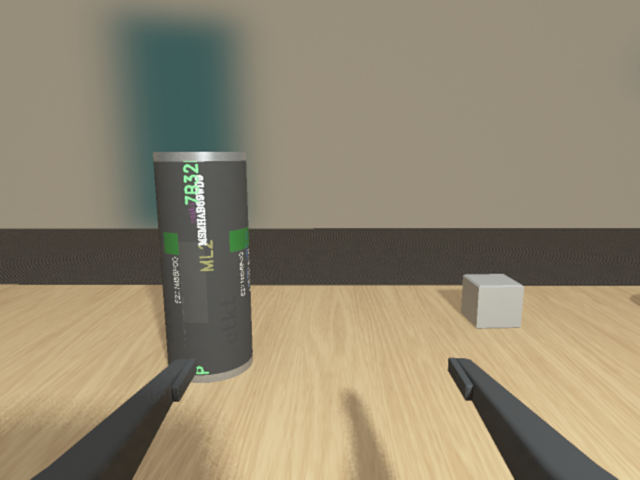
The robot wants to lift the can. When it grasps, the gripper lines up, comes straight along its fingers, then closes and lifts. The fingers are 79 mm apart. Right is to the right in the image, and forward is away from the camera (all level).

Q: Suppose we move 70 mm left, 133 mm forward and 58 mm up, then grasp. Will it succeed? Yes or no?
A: Yes

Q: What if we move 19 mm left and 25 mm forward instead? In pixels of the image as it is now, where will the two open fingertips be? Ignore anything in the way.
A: [165, 333] and [378, 332]

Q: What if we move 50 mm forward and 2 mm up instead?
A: [228, 307] and [414, 306]

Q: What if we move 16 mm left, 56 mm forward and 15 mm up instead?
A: [193, 273] and [376, 272]

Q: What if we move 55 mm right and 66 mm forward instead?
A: [355, 298] and [528, 297]

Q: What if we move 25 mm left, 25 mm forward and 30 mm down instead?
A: [153, 407] and [360, 406]

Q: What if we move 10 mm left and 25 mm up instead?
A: [160, 289] and [419, 288]

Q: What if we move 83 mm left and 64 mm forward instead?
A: [52, 301] and [226, 300]

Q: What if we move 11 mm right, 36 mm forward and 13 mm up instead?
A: [247, 290] and [451, 289]
